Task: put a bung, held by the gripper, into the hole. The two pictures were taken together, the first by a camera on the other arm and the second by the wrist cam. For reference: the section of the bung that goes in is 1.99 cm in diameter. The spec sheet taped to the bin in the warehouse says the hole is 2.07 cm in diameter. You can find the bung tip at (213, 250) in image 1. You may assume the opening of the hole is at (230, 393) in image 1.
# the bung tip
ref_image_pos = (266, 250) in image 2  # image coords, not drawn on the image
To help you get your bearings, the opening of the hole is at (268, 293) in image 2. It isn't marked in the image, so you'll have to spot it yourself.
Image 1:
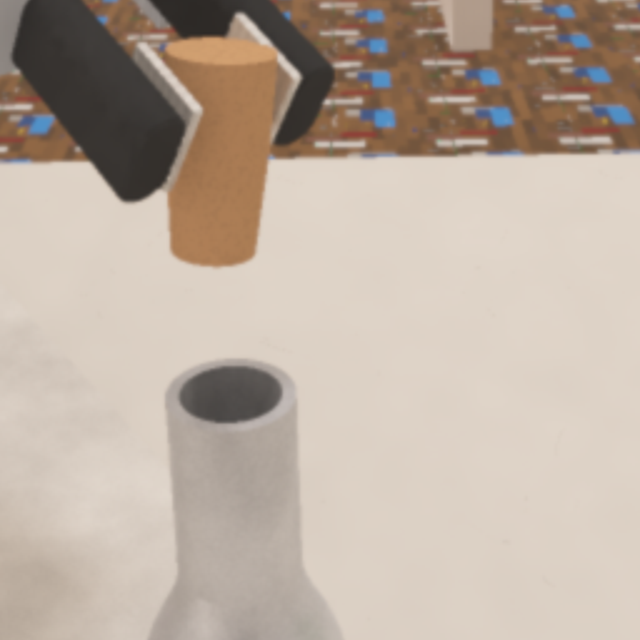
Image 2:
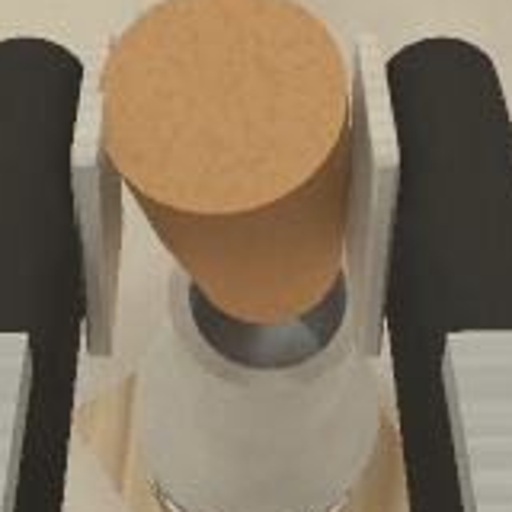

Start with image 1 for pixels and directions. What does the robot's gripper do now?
Swing the bung's back end 5° left and 5° closer to the camera, pivoting on its tip. Shift the bung 1.9 mm right and 4.2 mm closer to the camera. Then push it straight in.
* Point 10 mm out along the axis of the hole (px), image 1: (228, 349)
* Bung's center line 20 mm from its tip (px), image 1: (217, 152)
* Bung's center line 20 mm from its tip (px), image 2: (246, 183)
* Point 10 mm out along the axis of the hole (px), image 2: (270, 269)
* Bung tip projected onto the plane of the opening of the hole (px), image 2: (259, 326)
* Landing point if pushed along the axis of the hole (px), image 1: (220, 382)
